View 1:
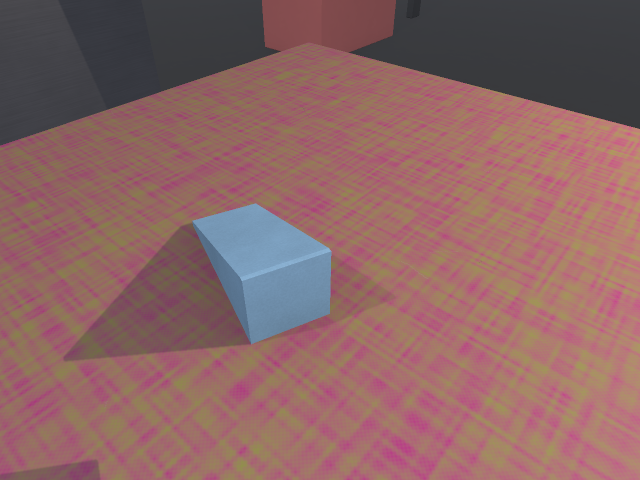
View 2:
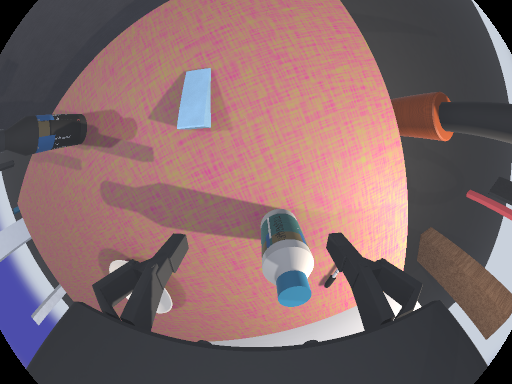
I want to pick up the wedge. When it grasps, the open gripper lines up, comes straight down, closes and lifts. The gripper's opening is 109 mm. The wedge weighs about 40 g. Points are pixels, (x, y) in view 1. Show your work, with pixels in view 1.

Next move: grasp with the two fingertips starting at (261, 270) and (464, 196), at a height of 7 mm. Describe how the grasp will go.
Way in: a finger hits the wedge at (237, 254).
Answer: A finger hits the wedge on the way in.
